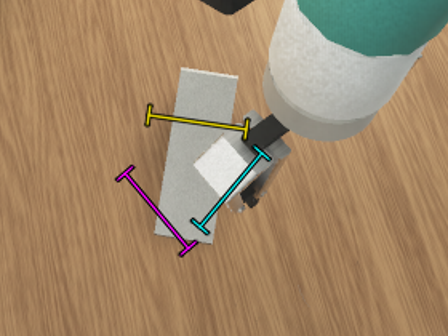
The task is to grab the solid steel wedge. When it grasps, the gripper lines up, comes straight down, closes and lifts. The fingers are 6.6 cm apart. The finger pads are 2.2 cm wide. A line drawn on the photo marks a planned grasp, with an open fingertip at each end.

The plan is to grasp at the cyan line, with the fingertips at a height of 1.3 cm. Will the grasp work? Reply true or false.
false
